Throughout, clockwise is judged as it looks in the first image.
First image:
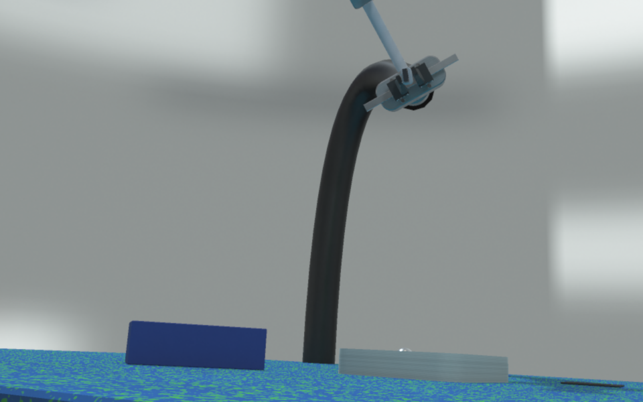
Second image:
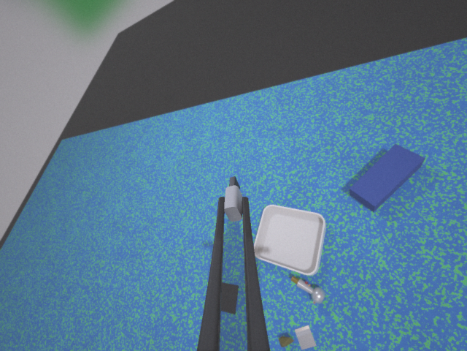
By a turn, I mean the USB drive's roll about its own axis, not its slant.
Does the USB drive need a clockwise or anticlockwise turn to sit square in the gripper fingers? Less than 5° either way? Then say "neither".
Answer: Anticlockwise
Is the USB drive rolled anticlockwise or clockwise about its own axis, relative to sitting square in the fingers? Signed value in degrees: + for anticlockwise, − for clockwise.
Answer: -20
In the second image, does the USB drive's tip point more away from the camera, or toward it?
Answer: Away
